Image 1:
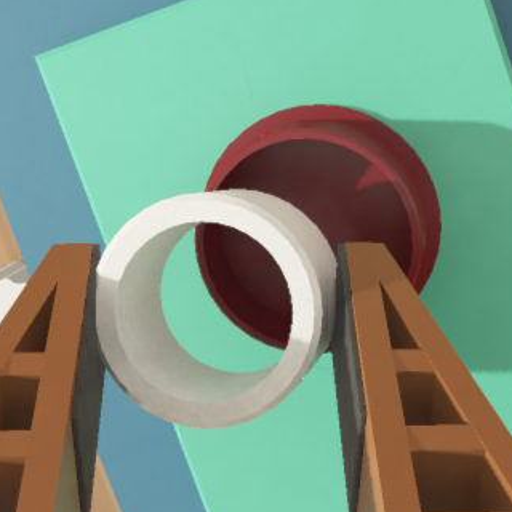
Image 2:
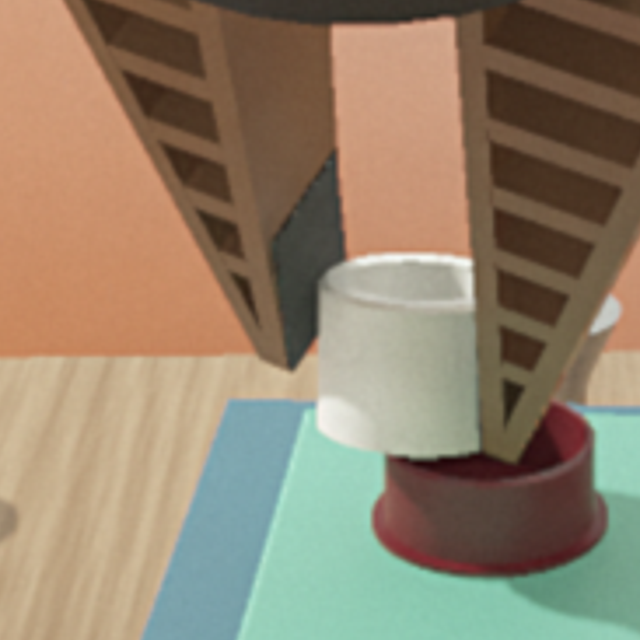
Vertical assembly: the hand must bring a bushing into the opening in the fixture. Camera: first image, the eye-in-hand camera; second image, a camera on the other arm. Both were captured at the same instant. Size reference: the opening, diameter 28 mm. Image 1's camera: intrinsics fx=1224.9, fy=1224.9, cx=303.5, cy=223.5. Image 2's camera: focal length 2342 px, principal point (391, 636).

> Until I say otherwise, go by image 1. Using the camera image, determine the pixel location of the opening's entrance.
(306, 243)

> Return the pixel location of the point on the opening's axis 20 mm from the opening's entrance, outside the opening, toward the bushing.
(282, 278)

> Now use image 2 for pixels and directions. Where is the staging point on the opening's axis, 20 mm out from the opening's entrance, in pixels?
(488, 303)

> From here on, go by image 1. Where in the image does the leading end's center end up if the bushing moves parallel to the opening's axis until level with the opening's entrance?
(242, 287)

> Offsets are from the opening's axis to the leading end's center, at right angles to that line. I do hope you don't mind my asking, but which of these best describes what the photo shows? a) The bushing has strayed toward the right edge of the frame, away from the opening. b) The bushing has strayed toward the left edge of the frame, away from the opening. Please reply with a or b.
b

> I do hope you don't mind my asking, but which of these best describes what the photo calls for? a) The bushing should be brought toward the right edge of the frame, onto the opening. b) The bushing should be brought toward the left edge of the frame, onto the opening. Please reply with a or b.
a

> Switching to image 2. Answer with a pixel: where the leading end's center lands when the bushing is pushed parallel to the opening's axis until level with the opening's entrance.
(415, 442)

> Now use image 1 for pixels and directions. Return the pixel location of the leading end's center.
(238, 293)

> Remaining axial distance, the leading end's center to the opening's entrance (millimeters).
3.2 mm

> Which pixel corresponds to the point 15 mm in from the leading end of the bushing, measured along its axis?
(213, 306)

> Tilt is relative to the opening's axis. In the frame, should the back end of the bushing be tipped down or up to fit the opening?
down

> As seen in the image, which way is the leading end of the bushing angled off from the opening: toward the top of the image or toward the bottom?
bottom

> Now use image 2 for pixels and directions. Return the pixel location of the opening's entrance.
(489, 434)

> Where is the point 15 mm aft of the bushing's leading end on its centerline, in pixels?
(418, 319)

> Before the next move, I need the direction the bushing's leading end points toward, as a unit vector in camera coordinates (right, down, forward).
[-0.03, 0.91, 0.41]

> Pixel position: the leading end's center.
(414, 422)

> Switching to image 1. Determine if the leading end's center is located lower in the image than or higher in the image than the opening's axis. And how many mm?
lower, 6.3 mm
